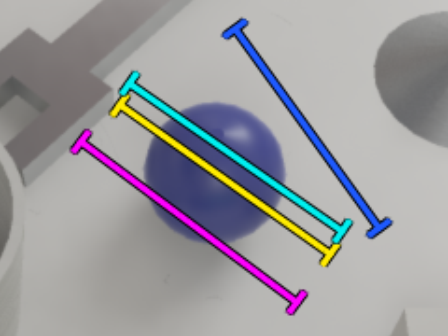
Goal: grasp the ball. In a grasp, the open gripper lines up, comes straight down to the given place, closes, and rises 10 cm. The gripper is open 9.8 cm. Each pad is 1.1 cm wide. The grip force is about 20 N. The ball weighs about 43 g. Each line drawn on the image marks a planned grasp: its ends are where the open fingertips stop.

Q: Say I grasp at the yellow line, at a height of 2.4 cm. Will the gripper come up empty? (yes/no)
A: no
